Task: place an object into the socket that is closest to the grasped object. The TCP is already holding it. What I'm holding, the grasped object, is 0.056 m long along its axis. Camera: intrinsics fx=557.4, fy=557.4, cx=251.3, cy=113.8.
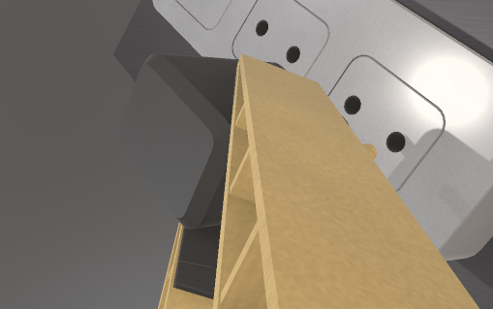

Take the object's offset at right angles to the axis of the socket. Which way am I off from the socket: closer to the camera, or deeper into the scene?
Closer to the camera.
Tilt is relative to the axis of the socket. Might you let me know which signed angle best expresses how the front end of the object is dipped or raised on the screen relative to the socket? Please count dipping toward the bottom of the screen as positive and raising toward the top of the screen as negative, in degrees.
-9°
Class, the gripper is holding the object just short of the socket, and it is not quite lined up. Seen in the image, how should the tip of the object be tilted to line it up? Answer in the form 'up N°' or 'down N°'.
down 9°
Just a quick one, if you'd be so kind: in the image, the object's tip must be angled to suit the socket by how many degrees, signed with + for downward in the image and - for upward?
+9°
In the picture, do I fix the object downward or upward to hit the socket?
Fix it upward in the picture.
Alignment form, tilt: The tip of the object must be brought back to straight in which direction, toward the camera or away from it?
The tip must be brought back 3° away from the camera.
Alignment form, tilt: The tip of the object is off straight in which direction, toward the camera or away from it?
The tip is off straight by 3° toward the camera.
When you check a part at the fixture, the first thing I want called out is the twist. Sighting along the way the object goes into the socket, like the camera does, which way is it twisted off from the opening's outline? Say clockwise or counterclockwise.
counterclockwise
